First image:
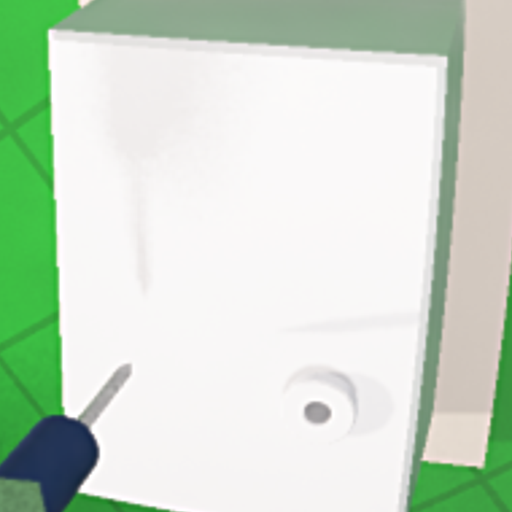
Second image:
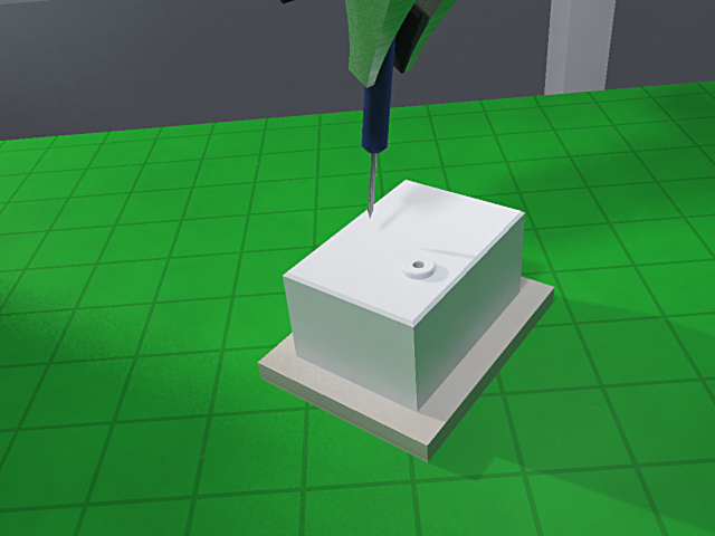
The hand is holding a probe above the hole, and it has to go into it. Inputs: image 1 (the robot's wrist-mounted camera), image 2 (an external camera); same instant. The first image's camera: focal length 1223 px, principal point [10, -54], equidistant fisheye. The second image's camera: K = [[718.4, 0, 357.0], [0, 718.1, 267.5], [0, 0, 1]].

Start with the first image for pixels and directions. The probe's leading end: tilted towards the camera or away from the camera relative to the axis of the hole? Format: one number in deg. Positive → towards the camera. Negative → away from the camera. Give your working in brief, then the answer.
If it were straight, the probe would be seen about 37° from end-on
It's seen about 28° from end-on
Its tail end leans 37 - 28 = 9° towards the camera, so its leading end points away from the camera
=> -9
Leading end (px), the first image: [130, 363]
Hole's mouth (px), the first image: [317, 414]
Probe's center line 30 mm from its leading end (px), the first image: [61, 451]
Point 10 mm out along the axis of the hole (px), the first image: [303, 451]
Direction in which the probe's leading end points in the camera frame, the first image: [0.37, -0.06, 0.93]
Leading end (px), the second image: [369, 218]
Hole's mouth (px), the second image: [418, 264]
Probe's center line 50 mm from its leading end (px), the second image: [378, 87]
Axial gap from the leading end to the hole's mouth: 6.6 mm
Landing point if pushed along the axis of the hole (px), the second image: [371, 233]
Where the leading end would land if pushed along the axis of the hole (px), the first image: [145, 341]
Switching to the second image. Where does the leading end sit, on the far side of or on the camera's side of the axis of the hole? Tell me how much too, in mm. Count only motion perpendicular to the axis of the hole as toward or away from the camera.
Far side, 22.6 mm
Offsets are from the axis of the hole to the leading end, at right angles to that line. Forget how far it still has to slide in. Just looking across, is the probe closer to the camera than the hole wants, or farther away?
farther away
